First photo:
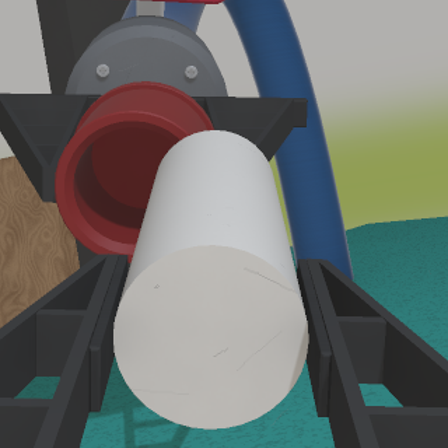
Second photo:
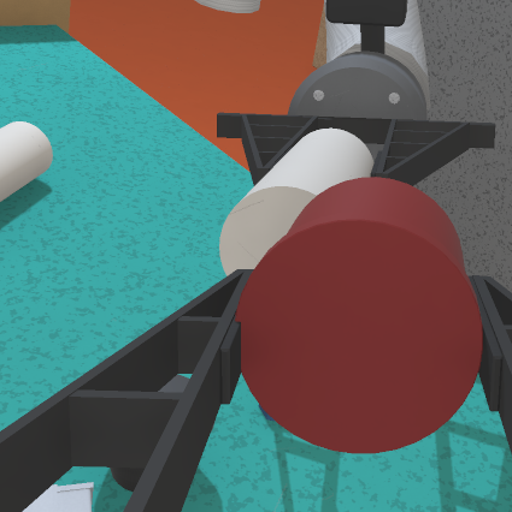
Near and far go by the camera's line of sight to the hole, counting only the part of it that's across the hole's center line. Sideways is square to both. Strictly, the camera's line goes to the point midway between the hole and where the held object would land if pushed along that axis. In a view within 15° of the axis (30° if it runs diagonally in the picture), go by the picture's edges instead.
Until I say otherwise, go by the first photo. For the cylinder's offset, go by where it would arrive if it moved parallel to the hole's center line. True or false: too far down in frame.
False

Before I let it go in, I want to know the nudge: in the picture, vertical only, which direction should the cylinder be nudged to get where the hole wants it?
Down

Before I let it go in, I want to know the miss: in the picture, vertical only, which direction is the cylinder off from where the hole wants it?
Up

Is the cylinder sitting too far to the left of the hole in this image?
No
